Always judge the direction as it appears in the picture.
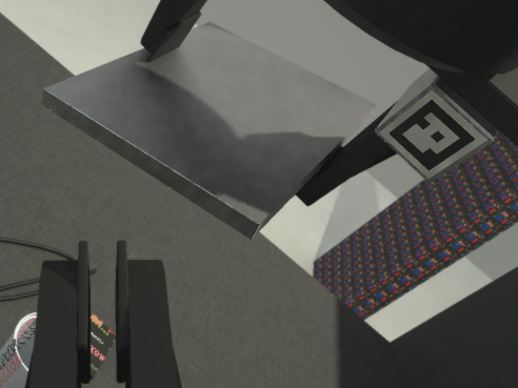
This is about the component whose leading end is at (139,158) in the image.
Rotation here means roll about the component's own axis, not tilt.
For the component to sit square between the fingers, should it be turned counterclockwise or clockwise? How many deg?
Clockwise, 18 deg
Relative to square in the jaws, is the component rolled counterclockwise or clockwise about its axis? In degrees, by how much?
Counterclockwise, 18 deg
